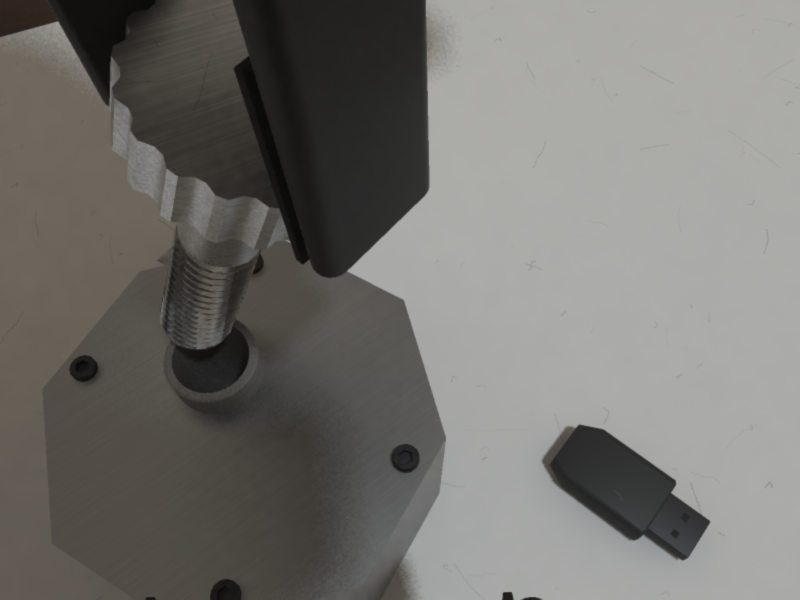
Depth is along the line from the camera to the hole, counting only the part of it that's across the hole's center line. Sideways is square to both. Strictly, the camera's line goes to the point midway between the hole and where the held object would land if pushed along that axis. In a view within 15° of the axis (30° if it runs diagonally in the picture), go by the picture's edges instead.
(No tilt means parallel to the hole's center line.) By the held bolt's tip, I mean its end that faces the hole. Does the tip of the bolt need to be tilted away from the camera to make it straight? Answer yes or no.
no
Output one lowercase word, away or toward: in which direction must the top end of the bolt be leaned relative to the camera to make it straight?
away
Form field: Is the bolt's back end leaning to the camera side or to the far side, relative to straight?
The back end leans 11.9° to the camera side.
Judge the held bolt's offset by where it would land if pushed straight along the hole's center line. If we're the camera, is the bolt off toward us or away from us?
away from us
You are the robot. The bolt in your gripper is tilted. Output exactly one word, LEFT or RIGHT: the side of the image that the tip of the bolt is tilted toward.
LEFT
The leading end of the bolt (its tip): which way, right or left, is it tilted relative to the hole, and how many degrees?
Left, 16.5°
